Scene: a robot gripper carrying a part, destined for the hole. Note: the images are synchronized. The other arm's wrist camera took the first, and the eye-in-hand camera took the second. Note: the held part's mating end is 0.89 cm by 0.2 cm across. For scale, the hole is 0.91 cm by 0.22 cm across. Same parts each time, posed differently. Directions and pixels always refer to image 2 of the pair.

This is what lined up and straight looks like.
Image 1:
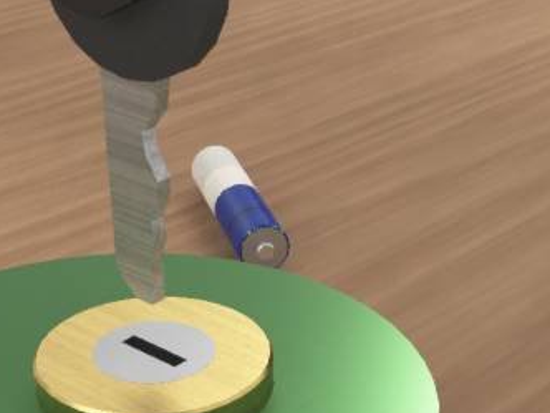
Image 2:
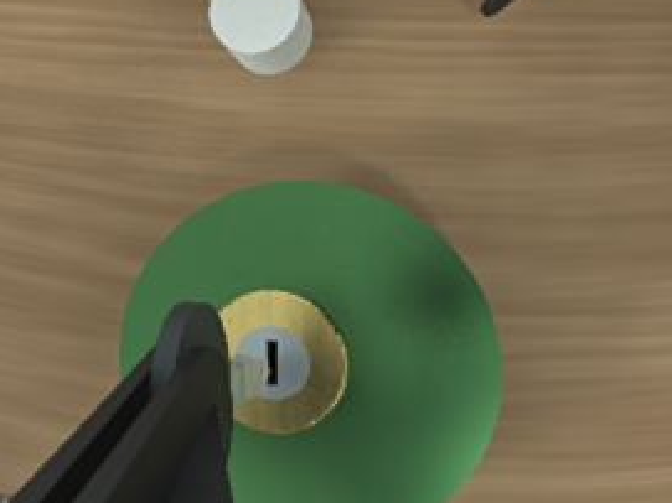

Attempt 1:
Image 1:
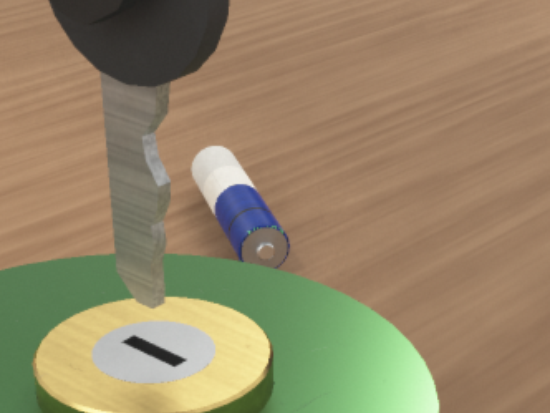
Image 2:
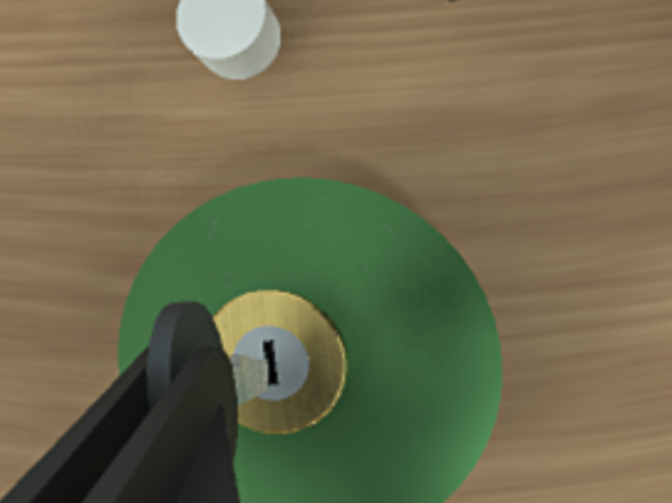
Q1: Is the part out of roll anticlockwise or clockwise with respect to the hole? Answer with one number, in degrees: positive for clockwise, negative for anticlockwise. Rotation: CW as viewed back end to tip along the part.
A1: 0
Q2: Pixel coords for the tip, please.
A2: (262, 366)

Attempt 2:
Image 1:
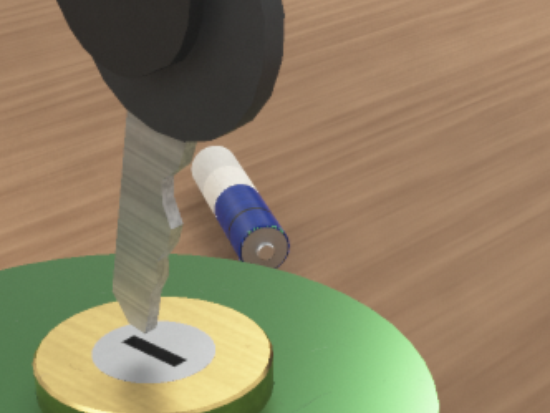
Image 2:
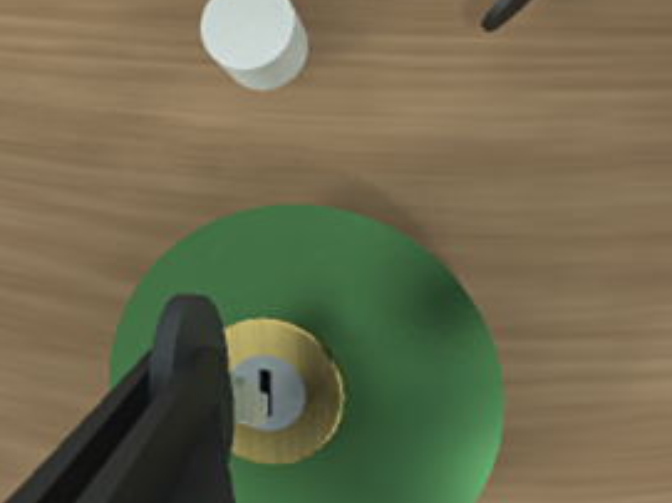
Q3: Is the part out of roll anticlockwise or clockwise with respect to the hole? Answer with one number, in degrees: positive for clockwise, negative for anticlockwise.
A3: -2
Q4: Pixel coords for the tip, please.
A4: (263, 402)

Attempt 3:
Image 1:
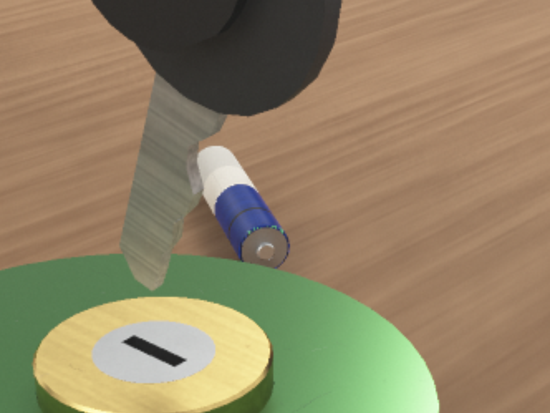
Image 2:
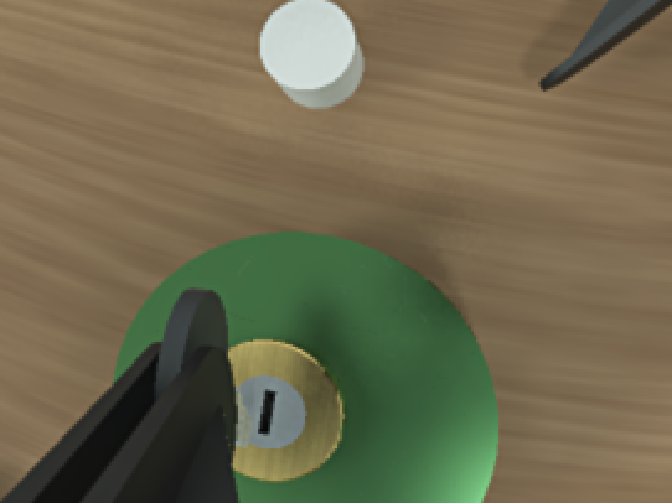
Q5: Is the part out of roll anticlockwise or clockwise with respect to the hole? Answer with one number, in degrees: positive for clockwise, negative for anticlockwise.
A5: -7
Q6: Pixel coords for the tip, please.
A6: (247, 425)
